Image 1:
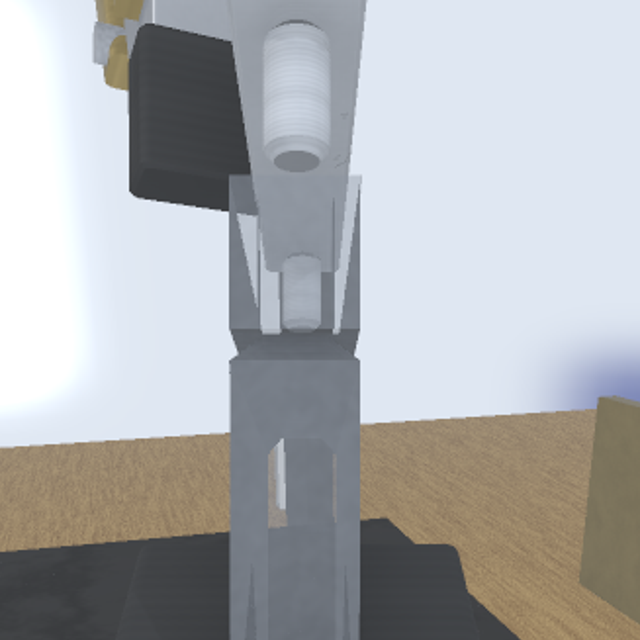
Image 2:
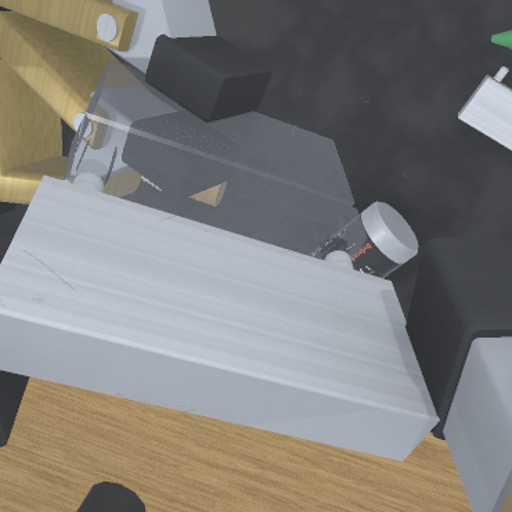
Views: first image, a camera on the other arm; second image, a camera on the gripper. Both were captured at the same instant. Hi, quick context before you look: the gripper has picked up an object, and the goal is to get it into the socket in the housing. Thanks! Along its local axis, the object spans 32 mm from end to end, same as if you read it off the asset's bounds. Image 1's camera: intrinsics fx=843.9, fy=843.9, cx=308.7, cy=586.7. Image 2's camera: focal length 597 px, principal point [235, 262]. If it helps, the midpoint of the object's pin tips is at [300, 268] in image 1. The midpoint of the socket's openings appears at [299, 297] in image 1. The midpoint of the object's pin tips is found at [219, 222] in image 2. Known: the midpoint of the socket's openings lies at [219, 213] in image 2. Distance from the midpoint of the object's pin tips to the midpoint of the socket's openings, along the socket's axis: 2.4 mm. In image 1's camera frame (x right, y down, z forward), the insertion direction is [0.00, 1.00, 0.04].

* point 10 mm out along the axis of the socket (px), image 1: [299, 174]
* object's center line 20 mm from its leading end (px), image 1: [300, 20]
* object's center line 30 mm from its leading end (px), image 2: [219, 381]
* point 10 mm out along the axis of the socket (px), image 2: [219, 253]
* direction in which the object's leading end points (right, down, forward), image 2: [-0.02, -0.60, 0.80]
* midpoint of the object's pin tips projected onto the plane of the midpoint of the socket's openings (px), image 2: [219, 214]
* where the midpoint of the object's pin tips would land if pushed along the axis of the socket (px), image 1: [300, 297]
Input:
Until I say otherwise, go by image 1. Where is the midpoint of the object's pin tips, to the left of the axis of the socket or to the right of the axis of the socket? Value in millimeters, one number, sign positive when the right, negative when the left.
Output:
0
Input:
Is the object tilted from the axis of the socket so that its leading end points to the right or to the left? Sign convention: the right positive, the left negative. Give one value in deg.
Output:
0.0
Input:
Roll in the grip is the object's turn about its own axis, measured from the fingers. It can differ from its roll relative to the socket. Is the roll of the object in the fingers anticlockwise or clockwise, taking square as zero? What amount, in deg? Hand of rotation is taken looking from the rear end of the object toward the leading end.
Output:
clockwise, 21.1°
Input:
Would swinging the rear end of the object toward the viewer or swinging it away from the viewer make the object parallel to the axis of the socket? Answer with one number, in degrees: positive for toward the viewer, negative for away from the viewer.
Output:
0.2
